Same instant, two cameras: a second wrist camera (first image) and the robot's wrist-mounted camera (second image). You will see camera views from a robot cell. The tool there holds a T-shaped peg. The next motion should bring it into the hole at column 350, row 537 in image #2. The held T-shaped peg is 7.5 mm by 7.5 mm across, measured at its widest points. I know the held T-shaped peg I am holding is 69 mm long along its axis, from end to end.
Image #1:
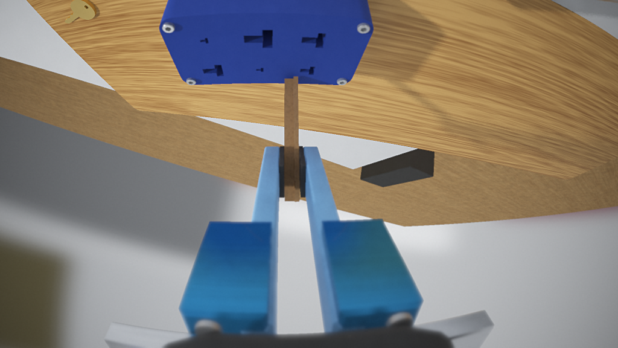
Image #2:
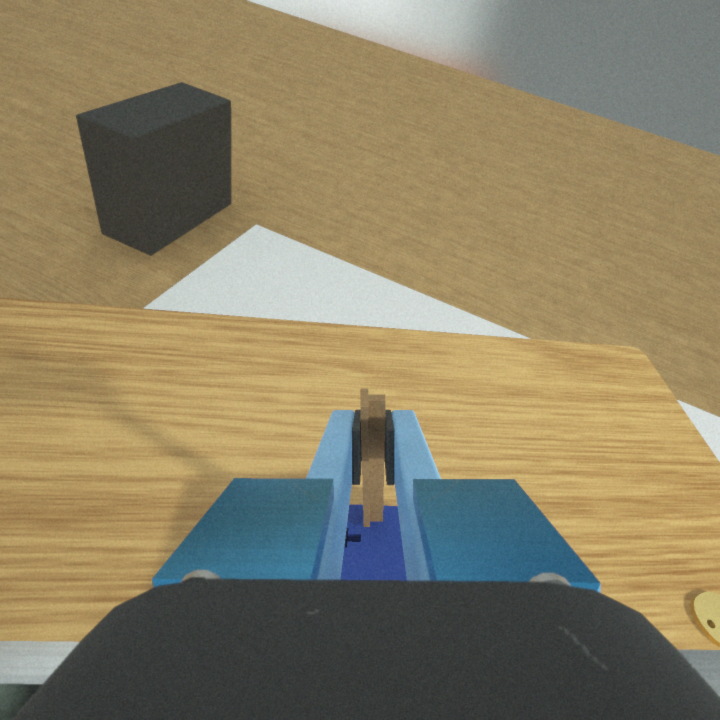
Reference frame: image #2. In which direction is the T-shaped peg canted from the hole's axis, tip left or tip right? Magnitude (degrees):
left, 1°

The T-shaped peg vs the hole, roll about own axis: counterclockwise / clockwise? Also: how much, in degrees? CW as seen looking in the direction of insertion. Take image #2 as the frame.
counterclockwise, 2°

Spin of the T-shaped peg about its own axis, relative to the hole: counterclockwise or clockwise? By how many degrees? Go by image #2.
counterclockwise, 2°

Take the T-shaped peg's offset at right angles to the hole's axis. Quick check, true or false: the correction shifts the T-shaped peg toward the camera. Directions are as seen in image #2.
True

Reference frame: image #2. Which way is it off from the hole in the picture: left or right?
Right

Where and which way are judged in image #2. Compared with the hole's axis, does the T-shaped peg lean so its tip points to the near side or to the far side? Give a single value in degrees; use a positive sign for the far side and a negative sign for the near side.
-3

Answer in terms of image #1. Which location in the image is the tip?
(291, 79)

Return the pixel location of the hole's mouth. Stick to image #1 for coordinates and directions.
(307, 70)

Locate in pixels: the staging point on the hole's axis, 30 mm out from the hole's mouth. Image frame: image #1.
(309, 119)

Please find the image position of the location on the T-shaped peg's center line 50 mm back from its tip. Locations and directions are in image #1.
(291, 165)

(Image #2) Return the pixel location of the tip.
(373, 518)

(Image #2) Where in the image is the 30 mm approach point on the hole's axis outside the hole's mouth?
(346, 498)

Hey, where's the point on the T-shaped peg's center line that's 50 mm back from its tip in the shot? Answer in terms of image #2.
(373, 437)

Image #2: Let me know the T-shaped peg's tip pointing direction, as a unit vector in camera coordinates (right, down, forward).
[0.02, 0.75, 0.66]

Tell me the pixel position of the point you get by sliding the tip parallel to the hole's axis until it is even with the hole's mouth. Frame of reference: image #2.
(373, 519)

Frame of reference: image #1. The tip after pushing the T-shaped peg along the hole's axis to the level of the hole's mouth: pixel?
(291, 77)

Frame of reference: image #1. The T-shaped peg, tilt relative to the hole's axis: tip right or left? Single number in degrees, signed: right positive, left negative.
1

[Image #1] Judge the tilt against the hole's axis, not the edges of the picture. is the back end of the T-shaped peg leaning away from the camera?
yes

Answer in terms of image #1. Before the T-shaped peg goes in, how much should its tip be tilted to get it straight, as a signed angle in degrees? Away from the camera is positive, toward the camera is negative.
+3°
